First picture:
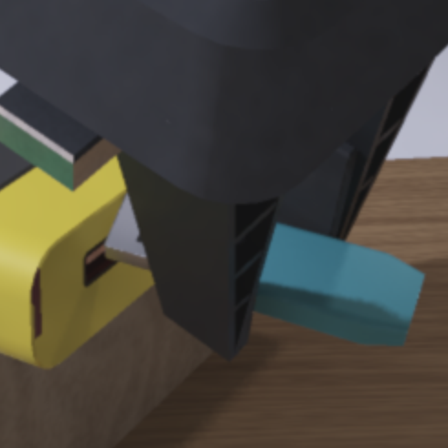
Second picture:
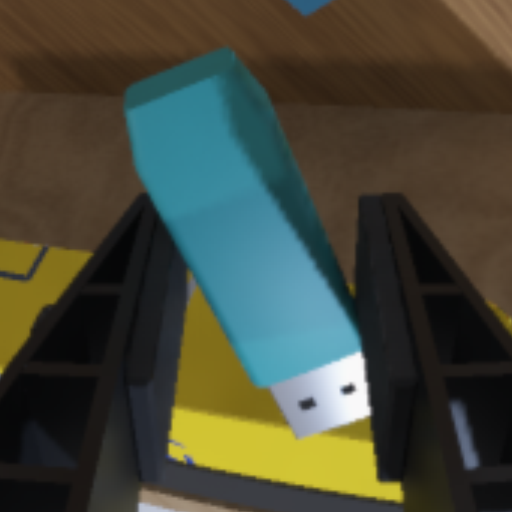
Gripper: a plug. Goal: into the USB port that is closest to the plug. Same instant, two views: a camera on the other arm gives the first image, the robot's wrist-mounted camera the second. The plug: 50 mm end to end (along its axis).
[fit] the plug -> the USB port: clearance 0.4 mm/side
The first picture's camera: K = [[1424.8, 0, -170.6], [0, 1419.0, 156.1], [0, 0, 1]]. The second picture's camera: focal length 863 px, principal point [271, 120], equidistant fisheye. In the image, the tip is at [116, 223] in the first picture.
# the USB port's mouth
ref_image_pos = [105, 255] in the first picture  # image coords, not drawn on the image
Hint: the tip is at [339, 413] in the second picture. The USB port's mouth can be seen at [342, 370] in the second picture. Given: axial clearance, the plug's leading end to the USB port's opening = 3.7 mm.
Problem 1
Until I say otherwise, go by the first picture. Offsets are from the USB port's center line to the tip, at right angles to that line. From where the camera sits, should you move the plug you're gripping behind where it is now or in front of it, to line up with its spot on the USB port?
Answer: Behind
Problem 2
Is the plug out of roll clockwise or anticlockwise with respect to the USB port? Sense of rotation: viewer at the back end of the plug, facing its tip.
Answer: anticlockwise
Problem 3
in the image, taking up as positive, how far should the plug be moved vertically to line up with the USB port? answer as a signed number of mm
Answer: -6 mm
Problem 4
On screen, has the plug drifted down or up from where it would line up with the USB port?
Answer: Up
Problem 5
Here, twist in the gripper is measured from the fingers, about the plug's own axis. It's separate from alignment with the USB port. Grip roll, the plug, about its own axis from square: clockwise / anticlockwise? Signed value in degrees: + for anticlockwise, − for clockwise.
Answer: 6.8
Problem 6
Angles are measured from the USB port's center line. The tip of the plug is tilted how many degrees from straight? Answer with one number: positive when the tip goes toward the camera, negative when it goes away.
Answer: +15.6°
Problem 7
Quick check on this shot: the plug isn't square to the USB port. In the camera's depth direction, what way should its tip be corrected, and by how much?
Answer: Away from the camera, 15.6°
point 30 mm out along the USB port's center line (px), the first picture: [261, 302]
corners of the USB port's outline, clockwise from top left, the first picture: [85, 257], [124, 227], [124, 253], [86, 283]
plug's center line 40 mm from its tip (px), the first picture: [351, 292]
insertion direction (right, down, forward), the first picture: [-0.74, -0.22, 0.63]
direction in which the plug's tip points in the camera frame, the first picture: [-0.88, -0.26, 0.40]
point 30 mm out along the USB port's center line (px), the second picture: [306, 226]
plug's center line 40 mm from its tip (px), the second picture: [216, 159]
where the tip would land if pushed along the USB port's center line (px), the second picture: [342, 426]
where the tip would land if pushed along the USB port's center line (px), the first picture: [98, 218]
